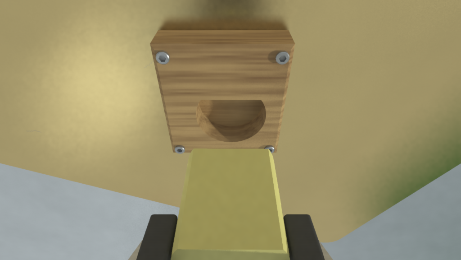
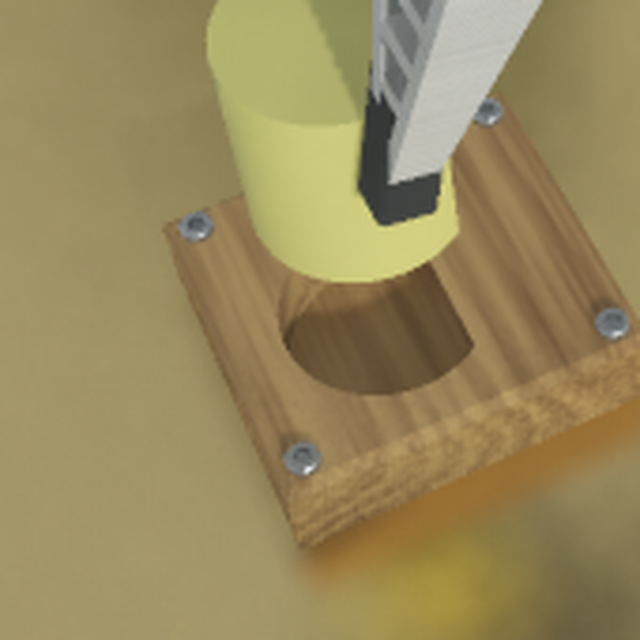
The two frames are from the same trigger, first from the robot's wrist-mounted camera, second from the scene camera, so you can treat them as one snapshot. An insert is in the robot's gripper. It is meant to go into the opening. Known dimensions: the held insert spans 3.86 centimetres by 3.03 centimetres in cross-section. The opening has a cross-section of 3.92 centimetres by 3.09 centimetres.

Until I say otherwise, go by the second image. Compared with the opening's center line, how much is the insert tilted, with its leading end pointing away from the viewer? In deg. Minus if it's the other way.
0

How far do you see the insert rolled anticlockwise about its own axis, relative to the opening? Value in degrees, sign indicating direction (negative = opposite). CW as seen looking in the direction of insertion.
0

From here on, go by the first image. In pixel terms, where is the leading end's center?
(230, 165)

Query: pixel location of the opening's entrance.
(230, 116)

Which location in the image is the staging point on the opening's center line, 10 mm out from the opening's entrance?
(230, 128)

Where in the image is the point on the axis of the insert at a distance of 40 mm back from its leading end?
(230, 258)

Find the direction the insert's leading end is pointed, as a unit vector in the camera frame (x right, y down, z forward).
[0.01, -0.66, 0.75]

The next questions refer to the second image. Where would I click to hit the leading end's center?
(362, 188)

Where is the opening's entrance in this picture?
(384, 303)

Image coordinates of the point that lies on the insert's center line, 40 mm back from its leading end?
(333, 36)

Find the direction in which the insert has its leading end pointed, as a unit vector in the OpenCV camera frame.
[0.00, 0.63, 0.78]

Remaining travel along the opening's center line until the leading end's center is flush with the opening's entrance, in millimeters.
35.9 mm

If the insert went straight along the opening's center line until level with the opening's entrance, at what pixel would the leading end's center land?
(384, 303)

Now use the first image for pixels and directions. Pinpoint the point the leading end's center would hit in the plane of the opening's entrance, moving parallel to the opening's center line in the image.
(230, 116)
